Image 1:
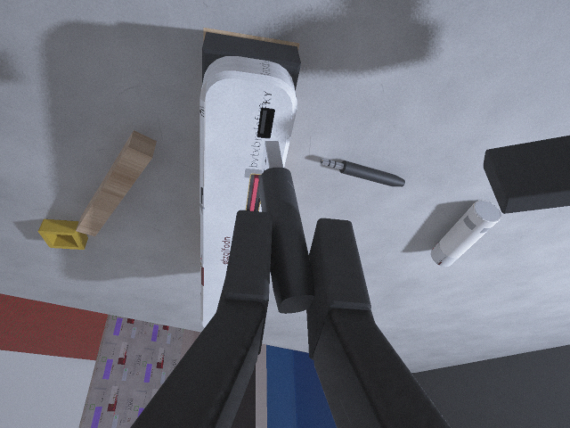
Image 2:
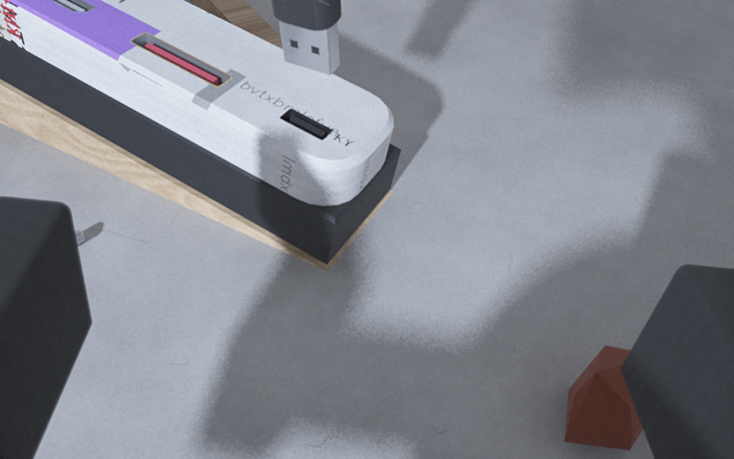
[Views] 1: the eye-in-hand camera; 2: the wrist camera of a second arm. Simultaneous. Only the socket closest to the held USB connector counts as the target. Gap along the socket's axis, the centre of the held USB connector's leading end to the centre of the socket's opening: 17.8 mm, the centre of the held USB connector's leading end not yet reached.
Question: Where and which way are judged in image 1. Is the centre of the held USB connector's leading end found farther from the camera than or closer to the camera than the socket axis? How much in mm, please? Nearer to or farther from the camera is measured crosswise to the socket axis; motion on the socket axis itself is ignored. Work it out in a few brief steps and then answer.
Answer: Image 1: tip at (269, 153), socket at (265, 123)
Image 2: tip at (312, 63), socket at (306, 124)
Let g be the gap along the axis, d the offset away from image 1's camera, and s the offset to the right in image 1
s ≈ 0.6 mm
In image 1 it looks 9.7 mm out along the axis: 0.53 g + 0.85 d = 9.7
In image 2 it looks 13.4 mm out along the axis: 0.77 g + 0.19 d - 0.61 s = 13.4
Solving: g = 17.8 mm, d = 0.3 mm
Answer: Farther, 0.3 mm

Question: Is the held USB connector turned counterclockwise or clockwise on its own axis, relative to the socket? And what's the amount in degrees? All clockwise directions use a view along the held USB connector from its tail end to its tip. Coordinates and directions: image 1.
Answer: Counterclockwise, 3 degrees

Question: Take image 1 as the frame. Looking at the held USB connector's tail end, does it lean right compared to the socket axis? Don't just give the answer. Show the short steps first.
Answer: Tip at (269, 153)
50 mm back along its center line: (295, 298)
If it were straight, that would be at (277, 284)
The difference has a component of 17.4 px right
At about 4.13 px/mm, that's 17.4 / 4.13 = 4.2 mm
Its tail end leans asin(4.2 / 50) = 5° that way, so its tip points left
Answer: Yes

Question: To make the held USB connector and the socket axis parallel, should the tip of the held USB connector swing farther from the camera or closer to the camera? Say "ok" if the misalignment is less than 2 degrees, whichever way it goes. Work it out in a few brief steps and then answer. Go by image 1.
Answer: Tip at (269, 153)
50 mm back along its center line: (295, 298)
If it were straight, that would be at (277, 284)
The difference has a component of 18.0 px farther from the camera
At about 2.13 px/mm, that's 18.0 / 2.13 = 8.5 mm
Its tail end leans asin(8.5 / 50) = 10° that way, so its tip points closer to the camera
Answer: Farther
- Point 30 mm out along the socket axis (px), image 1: (268, 177)
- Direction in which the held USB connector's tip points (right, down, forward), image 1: [-0.16, -0.83, 0.54]
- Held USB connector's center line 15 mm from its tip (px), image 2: (306, 2)
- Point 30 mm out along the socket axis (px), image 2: (321, 13)
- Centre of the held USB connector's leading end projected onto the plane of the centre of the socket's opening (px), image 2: (303, 125)
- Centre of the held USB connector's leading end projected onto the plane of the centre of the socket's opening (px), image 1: (267, 124)
